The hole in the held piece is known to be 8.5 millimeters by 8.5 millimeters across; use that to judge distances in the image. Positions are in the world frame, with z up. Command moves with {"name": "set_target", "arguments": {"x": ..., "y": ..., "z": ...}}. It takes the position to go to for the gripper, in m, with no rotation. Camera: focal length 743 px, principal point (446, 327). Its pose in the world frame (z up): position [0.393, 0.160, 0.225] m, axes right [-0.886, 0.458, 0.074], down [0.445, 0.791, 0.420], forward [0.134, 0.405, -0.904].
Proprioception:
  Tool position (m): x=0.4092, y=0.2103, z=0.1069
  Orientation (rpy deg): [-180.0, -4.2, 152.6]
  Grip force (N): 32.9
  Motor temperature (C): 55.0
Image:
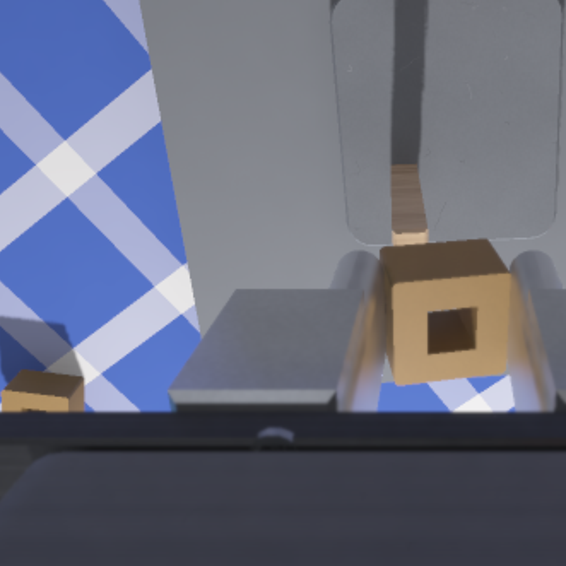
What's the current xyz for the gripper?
x=0.4092, y=0.2103, z=0.1069
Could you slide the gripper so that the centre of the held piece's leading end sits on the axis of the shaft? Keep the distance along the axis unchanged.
{"name": "set_target", "arguments": {"x": 0.4115, "y": 0.2067, "z": 0.1069}}
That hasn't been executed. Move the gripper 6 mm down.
{"name": "set_target", "arguments": {"x": 0.4092, "y": 0.2103, "z": 0.1009}}
